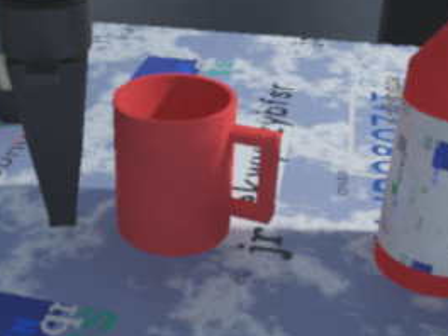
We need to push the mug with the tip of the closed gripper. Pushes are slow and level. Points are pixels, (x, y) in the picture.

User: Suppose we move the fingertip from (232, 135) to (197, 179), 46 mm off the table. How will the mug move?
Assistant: It slides, and turns clockwise by about 35° (seen from above).

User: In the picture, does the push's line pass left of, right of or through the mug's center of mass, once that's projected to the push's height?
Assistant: Right of it

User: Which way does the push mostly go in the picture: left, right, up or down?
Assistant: down
